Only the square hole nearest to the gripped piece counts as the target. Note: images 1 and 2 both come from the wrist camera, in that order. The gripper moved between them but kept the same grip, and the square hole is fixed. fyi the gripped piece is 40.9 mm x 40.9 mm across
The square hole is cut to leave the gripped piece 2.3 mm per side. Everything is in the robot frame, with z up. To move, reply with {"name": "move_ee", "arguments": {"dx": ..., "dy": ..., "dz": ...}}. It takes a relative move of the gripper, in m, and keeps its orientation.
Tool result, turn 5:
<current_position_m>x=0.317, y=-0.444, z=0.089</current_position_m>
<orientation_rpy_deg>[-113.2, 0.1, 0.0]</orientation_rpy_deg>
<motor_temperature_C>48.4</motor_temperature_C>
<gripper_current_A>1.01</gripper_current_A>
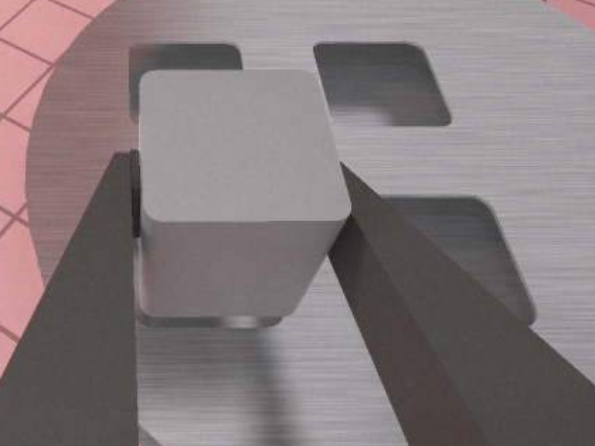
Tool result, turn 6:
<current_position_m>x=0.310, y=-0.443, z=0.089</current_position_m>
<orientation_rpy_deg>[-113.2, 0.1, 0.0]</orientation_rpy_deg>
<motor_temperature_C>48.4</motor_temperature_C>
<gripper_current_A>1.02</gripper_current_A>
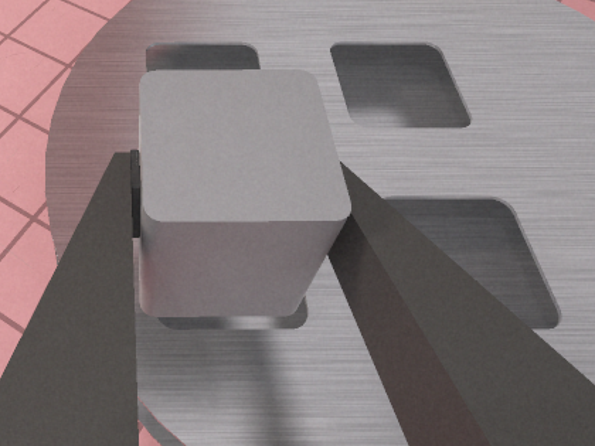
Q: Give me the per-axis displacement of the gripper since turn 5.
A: x=-0.007, y=0.001, z=0.000
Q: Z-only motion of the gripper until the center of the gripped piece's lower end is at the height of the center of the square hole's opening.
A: {"name": "move_ee", "arguments": {"dx": 0.000, "dy": 0.000, "dz": -0.023}}
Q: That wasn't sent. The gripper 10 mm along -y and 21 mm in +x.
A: {"name": "move_ee", "arguments": {"dx": 0.021, "dy": -0.010, "dz": 0.000}}
